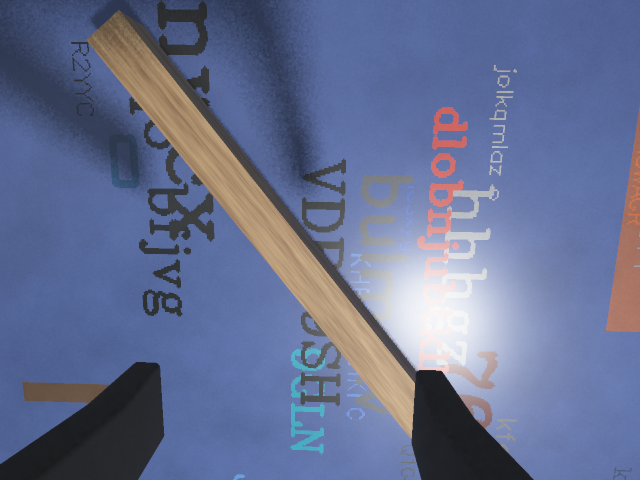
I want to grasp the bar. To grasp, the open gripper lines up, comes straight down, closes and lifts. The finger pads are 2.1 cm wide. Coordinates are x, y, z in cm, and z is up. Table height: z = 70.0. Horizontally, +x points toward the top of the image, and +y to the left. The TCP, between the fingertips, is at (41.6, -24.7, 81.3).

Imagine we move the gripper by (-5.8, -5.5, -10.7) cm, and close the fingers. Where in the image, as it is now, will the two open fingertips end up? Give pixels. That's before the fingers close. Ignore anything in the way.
(358, 391) and (482, 394)

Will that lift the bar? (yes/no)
yes
